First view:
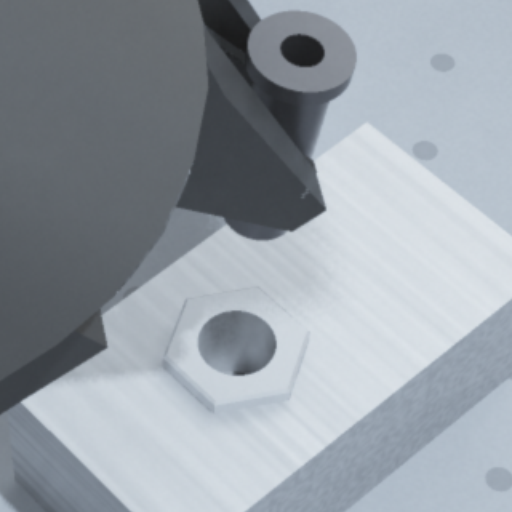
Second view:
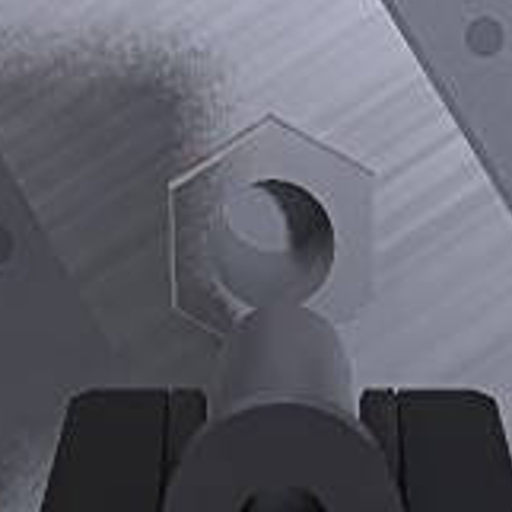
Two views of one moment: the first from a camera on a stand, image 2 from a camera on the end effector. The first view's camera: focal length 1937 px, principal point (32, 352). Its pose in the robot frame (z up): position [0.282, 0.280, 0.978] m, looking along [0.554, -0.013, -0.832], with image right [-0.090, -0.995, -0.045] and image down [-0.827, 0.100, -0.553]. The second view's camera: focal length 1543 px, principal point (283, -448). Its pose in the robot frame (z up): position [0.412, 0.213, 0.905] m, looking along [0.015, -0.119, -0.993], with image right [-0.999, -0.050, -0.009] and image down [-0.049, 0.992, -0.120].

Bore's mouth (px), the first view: (236, 342)
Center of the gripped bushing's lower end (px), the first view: (257, 211)
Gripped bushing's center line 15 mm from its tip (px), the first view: (282, 122)
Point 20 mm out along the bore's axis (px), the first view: (244, 245)
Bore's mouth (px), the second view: (272, 244)
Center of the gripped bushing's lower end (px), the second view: (283, 375)
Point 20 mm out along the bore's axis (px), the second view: (268, 344)
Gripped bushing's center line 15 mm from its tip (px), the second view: (283, 458)
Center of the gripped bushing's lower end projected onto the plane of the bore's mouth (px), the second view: (286, 232)
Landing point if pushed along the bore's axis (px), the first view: (246, 348)

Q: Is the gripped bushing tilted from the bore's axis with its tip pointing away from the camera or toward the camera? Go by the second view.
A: Away

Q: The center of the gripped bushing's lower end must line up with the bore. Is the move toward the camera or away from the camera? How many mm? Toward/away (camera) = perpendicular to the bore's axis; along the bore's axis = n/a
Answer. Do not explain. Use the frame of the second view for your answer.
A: 1 mm away

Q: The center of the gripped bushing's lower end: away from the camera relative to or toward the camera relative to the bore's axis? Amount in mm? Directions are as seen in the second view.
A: 1 mm toward

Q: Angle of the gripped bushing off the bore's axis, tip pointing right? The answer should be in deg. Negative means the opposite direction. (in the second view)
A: 0
